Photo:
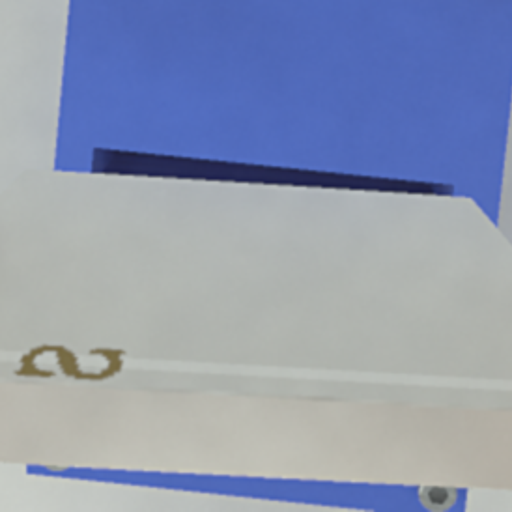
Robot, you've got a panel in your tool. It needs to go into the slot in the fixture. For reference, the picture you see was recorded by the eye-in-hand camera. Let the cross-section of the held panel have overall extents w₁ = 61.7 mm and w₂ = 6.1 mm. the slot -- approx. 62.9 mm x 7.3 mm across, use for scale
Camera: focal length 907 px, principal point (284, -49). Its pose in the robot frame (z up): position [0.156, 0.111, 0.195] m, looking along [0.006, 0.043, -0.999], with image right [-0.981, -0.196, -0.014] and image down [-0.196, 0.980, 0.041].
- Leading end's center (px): (248, 205)
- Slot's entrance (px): (271, 186)
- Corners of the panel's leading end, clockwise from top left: (26, 168), (470, 197), (467, 240), (23, 212)
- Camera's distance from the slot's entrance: 16.2 cm
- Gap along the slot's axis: 31.2 mm
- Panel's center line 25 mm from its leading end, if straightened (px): (236, 277)
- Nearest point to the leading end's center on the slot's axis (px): (265, 254)
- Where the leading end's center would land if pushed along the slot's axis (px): (258, 147)
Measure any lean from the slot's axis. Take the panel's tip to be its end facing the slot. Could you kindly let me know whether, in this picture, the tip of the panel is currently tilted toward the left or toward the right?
The tip is tilted toward the left.
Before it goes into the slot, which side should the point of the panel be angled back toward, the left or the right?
It should be angled back toward the right.
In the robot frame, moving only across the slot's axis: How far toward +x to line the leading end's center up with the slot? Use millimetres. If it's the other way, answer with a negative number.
-3.6
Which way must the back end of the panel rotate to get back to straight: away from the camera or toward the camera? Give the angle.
Away from the camera, 3°
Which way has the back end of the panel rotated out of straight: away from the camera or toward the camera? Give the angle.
Toward the camera, 3°
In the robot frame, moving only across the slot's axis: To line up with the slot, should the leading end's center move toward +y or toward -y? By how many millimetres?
6.3 mm +y
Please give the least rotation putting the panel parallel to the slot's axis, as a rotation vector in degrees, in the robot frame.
[-3, 2, 0]
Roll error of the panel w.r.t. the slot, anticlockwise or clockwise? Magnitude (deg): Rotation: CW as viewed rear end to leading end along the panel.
2 degrees anticlockwise
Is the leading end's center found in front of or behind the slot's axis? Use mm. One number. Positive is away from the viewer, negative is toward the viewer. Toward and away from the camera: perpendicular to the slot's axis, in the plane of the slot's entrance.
-6.5
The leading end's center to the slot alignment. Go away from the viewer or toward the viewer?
Away
